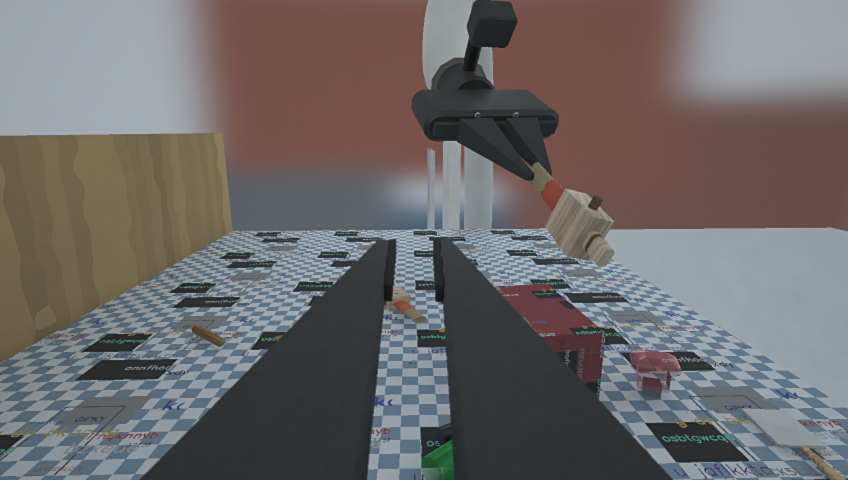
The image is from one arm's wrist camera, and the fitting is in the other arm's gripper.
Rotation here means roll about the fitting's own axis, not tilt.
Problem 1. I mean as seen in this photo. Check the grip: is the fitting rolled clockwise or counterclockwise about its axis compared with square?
Clockwise
